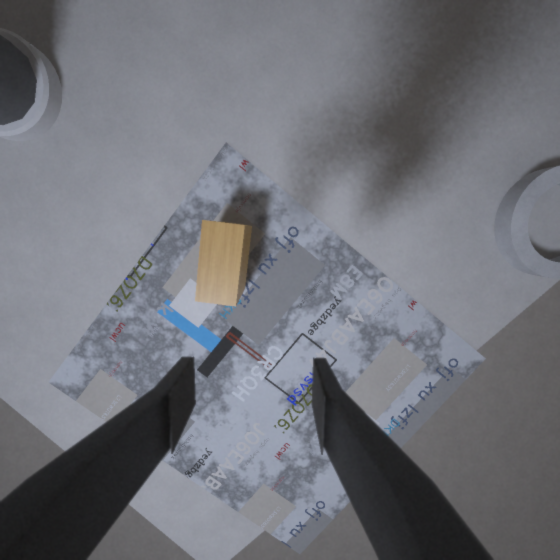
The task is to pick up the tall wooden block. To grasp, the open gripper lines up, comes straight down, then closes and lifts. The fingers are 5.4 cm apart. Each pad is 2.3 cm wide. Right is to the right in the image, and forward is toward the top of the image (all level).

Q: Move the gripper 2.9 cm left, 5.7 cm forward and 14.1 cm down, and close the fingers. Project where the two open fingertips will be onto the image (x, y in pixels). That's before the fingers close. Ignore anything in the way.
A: [199, 242] and [262, 243]

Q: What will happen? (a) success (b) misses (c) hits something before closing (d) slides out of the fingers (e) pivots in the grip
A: a
